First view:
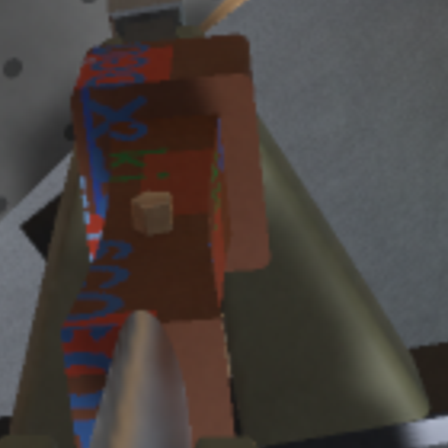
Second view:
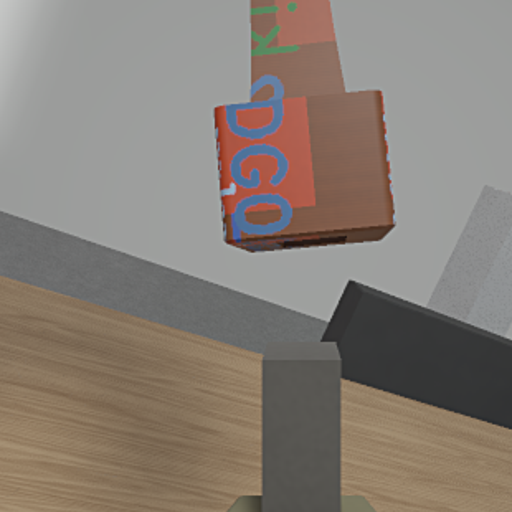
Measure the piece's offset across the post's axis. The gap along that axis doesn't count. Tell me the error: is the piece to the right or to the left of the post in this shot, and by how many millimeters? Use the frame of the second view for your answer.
To the right, 1.1 millimeters

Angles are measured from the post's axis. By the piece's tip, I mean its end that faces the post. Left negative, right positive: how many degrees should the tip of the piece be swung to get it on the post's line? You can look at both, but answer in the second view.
-5.2°

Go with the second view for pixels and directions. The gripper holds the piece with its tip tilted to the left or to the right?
The tip is tilted to the right.

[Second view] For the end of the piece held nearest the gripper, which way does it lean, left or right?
left

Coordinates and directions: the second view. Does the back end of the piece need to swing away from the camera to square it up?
No

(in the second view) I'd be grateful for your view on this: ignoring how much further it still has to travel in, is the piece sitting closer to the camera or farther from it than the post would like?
farther

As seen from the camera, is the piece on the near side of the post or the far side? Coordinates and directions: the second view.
far
